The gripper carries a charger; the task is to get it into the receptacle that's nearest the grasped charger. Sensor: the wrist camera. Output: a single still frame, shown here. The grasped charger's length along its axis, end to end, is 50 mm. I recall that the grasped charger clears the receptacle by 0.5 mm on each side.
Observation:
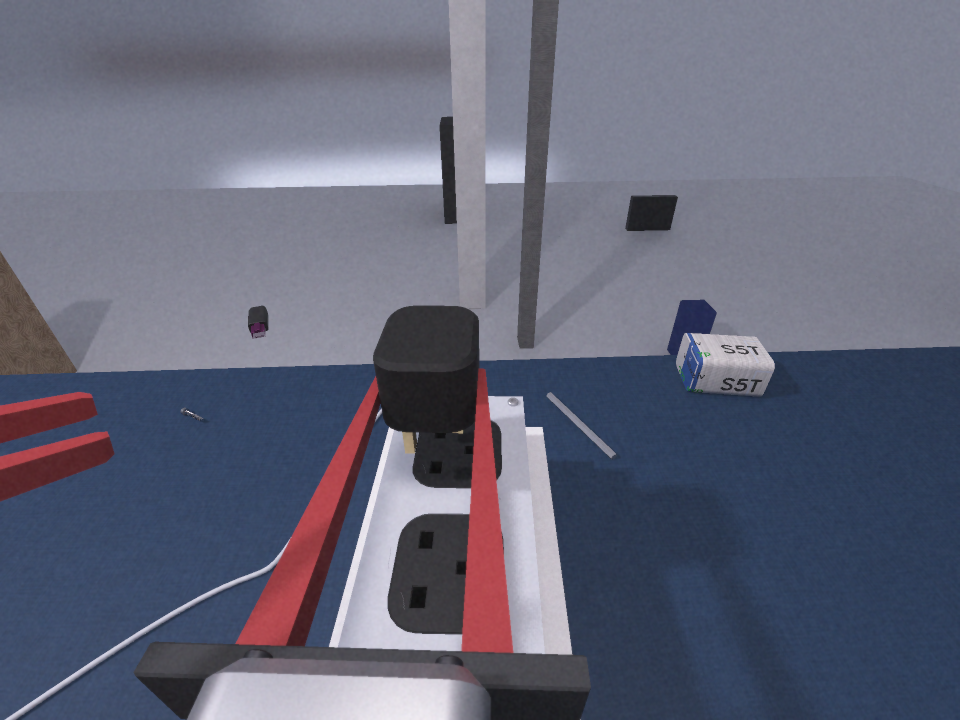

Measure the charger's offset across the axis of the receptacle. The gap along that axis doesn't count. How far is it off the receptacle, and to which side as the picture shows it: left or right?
9.2 mm to the left
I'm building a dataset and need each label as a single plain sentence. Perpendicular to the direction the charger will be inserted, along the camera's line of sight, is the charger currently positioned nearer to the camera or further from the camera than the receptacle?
It is positioned nearer to the camera.
